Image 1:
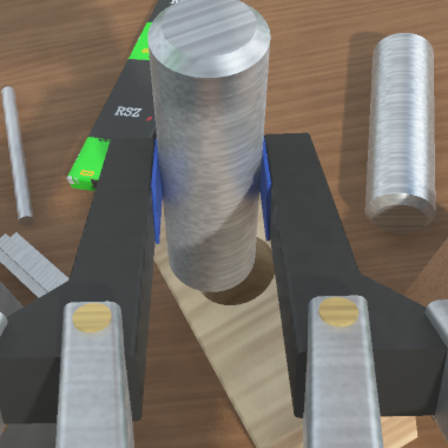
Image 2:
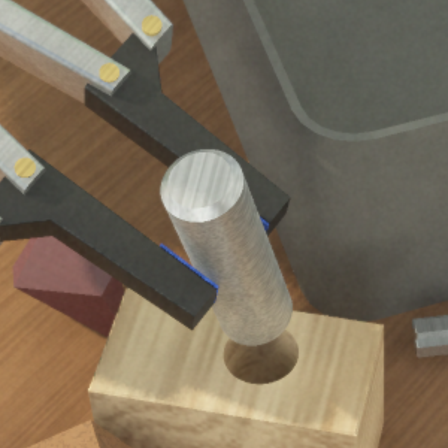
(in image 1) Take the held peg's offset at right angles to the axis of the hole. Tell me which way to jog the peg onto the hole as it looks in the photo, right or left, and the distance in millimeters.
Right, 4 millimeters

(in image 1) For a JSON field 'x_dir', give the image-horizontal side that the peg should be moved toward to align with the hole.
right

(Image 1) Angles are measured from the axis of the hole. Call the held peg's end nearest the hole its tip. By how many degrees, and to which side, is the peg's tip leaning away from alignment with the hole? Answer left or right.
13 degrees, left

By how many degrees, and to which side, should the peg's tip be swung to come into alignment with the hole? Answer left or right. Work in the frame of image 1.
13 degrees, right

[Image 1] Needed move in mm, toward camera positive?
-2 mm

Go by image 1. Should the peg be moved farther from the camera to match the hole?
Yes

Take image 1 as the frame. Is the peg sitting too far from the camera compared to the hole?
No
